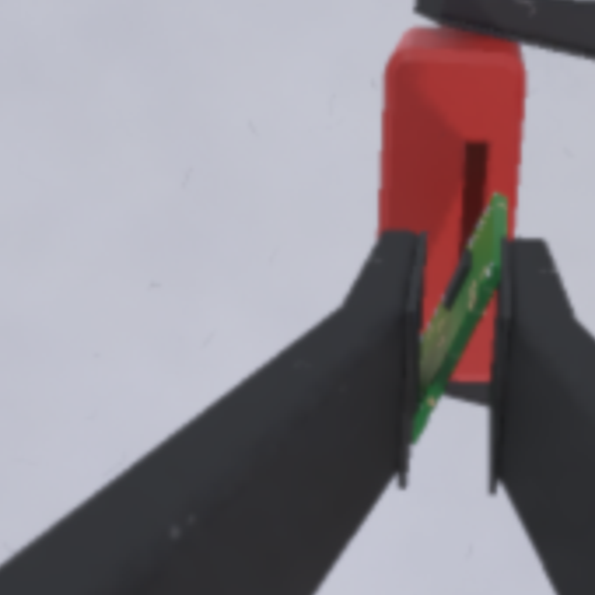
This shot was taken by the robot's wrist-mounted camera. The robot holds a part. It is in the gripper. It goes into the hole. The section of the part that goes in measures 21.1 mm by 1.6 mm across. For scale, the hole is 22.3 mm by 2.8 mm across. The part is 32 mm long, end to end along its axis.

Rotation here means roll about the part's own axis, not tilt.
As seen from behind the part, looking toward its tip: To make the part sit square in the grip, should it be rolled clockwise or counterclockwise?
Counterclockwise
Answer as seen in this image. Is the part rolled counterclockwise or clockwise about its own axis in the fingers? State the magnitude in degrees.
Clockwise, 22°
